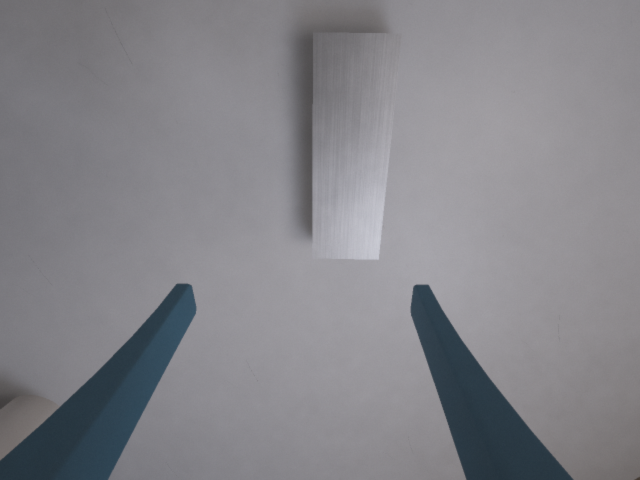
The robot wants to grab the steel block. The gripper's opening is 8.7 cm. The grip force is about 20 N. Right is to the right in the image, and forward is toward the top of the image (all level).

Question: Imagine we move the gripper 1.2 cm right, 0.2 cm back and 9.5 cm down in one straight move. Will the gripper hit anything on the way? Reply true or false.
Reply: false

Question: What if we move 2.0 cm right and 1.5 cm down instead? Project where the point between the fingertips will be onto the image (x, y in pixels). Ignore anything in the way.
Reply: (349, 278)

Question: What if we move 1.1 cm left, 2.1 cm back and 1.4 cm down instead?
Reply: (282, 316)

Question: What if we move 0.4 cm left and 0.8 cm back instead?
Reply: (293, 313)

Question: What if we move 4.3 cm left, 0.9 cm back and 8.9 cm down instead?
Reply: (246, 226)

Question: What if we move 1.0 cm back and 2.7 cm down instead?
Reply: (306, 281)

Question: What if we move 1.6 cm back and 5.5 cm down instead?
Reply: (309, 263)

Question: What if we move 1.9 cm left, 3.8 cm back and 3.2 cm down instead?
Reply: (272, 320)

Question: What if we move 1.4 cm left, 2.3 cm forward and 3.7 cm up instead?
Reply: (241, 307)
